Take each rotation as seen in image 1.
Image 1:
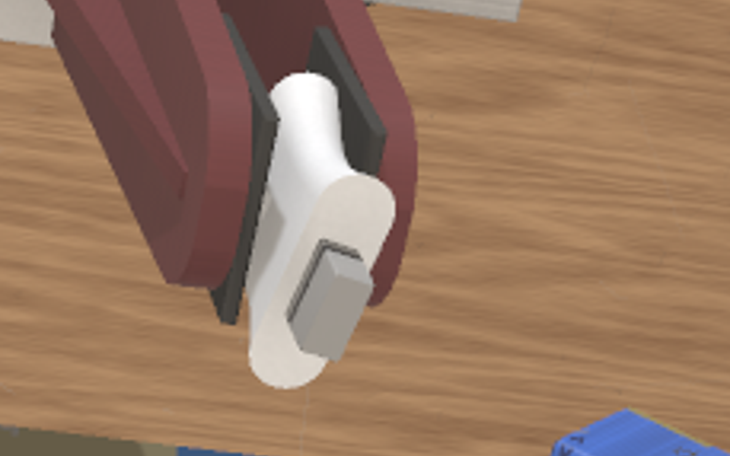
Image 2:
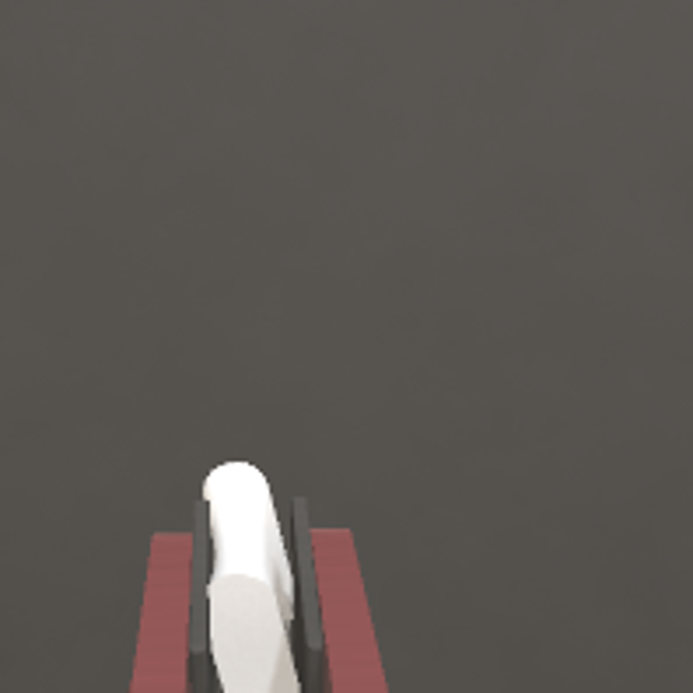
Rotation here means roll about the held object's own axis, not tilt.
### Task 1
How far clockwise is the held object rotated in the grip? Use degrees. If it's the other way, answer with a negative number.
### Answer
+12
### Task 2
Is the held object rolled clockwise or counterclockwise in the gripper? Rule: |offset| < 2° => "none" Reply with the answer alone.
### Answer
Clockwise
